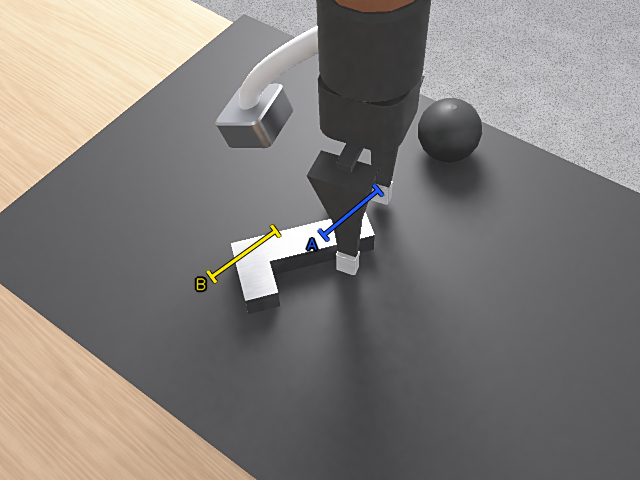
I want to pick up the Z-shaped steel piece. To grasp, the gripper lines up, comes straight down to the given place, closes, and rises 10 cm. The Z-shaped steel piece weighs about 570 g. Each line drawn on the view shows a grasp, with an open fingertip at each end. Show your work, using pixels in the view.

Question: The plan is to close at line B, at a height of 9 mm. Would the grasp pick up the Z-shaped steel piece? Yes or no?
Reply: Open fingertips: [211, 276] and [275, 231]
Way in: clear.
The fingers overlap it by 10 mm from their tips.
They meet a corner or a slope.
That's too steep for friction to hold.
Answer: No
